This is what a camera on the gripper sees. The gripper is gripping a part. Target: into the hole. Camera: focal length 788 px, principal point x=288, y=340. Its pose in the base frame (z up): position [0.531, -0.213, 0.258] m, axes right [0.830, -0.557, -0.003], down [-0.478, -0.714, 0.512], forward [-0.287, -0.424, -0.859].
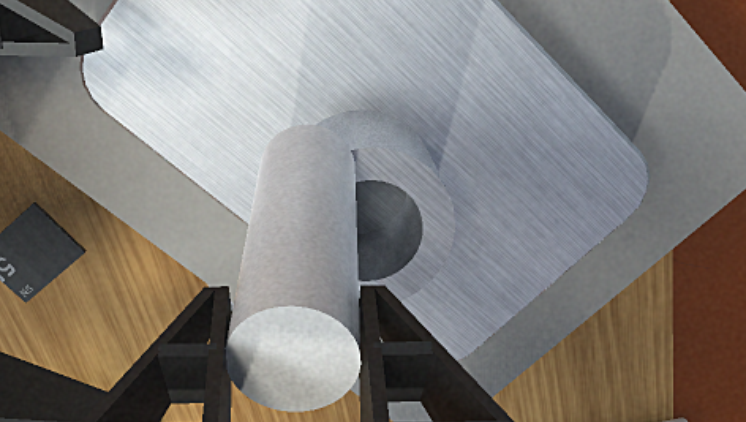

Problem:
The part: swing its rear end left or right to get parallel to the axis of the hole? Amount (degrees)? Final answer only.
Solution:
right, 4°
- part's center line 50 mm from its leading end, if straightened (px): x=313, y=284
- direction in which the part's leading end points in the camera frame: [0.05, -0.61, 0.79]
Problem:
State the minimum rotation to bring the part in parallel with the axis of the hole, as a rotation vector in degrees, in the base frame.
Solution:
[-4, 6, 0]
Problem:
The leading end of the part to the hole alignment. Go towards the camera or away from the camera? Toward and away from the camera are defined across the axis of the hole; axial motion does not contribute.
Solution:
away
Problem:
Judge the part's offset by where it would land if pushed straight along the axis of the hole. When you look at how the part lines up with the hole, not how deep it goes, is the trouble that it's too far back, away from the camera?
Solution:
No
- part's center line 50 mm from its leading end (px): x=295, y=319
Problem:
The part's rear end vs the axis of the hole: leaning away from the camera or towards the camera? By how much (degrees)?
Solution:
away, 6°
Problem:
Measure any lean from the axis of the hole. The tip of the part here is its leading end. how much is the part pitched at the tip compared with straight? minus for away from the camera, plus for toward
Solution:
+6°
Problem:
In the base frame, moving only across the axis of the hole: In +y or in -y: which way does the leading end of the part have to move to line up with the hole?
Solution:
-y
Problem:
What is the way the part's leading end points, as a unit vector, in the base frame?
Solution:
[0.11, 0.07, -0.99]
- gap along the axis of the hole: 1.4 mm
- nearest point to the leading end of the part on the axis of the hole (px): x=369, y=235
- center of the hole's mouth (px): x=368, y=232
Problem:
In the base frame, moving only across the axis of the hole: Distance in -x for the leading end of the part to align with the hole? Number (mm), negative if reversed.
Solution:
-3.0
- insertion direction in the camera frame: [0.00, -0.51, 0.86]
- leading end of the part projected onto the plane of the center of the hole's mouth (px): x=307, y=167
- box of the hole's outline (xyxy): [314, 180, 422, 281]
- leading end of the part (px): x=307, y=169
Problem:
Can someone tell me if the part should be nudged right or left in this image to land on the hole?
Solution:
It should be nudged right.
